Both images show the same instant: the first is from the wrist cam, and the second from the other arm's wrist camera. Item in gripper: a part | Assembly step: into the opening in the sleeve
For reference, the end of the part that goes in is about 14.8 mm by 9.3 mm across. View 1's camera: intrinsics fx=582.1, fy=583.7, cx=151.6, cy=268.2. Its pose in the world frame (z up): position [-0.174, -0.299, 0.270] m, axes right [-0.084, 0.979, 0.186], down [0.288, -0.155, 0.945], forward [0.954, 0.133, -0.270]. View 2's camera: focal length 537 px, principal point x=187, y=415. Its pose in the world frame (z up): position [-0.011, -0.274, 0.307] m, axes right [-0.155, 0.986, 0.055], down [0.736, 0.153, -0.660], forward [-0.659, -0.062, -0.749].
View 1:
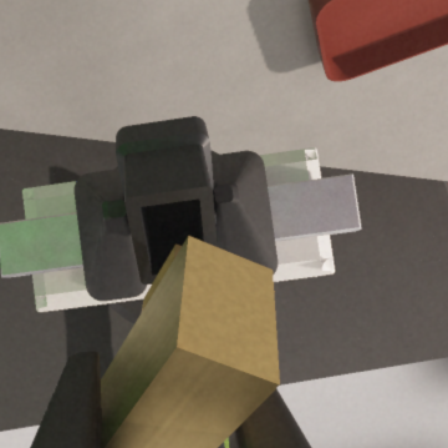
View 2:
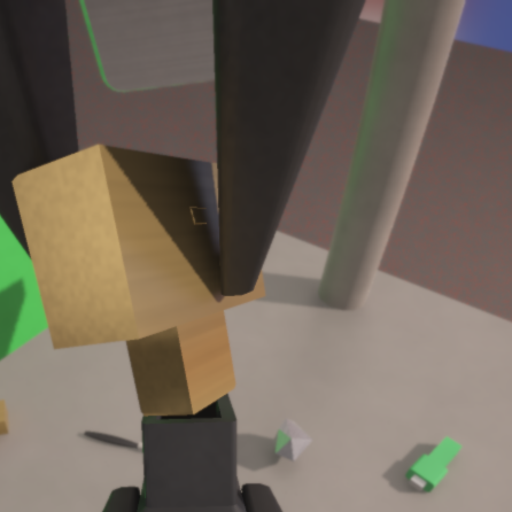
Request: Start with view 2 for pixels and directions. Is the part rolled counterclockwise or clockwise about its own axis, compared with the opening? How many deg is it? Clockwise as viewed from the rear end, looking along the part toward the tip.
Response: Clockwise, 30°

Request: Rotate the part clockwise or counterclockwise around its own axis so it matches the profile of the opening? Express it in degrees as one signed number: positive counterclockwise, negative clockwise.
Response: 30

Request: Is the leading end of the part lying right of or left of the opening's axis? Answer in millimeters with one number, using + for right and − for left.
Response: 0

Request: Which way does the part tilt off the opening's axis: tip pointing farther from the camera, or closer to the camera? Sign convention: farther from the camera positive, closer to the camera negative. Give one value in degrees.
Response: -1

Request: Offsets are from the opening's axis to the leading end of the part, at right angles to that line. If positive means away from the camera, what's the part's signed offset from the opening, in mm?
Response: -7 mm

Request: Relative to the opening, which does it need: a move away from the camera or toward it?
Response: away

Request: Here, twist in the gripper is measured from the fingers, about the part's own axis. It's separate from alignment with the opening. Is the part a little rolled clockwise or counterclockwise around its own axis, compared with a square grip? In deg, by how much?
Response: Clockwise, 26°

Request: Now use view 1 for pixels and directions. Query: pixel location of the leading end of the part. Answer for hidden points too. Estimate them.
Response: x=182, y=278

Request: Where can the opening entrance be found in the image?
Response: x=174, y=239

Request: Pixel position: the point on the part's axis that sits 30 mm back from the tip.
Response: x=167, y=415

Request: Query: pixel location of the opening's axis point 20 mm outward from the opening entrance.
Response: x=184, y=319

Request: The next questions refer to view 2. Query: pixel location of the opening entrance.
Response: x=188, y=406

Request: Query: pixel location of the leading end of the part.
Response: x=191, y=401

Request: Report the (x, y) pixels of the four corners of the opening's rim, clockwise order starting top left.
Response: x=160, y=396, x=216, y=394, x=221, y=417, x=156, y=419

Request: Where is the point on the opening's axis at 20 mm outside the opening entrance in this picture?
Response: x=185, y=288

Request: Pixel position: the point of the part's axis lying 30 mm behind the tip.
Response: x=154, y=205

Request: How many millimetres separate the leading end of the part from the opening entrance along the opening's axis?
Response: 3 mm

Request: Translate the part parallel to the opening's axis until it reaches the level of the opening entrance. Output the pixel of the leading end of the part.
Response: x=191, y=417

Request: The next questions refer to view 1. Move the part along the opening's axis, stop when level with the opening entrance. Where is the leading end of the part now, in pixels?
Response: x=181, y=269

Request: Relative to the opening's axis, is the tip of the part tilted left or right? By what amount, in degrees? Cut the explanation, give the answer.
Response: Right, 9°

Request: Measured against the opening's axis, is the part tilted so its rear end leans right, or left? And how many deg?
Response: Left, 9°
